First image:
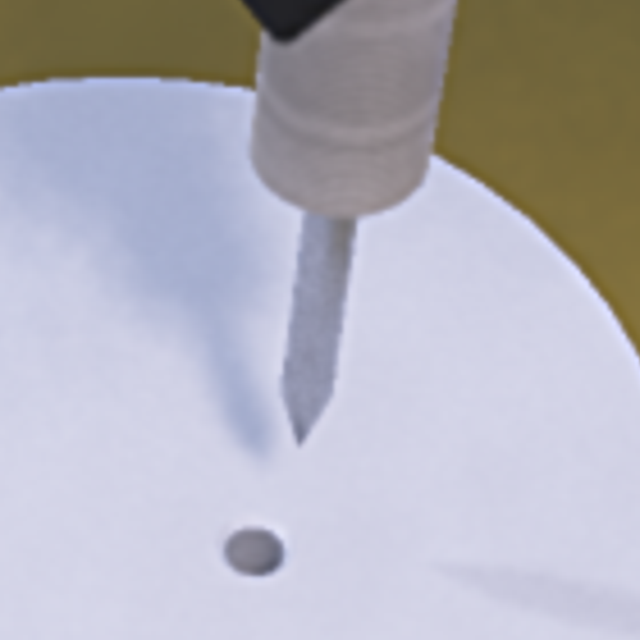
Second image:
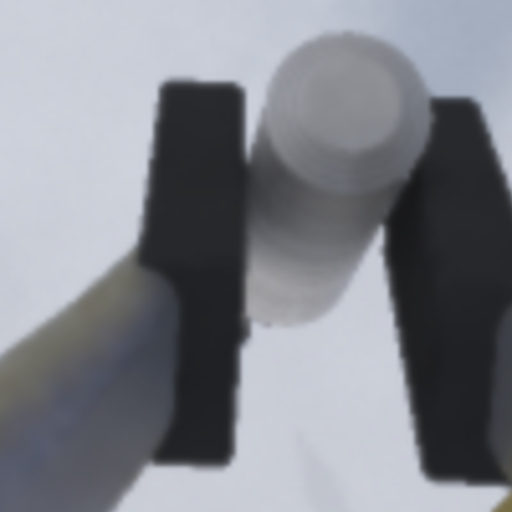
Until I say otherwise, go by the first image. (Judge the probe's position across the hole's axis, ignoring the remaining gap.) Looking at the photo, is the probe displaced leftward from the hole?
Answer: No
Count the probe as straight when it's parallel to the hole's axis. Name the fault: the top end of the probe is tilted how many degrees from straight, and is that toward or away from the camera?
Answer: 2 degrees away from the camera
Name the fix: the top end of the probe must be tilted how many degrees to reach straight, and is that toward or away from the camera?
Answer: 2 degrees toward the camera
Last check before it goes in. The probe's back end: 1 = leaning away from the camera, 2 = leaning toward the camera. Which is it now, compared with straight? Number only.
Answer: 1
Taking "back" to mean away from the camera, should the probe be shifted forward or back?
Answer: forward
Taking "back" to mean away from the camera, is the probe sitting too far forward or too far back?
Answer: too far back
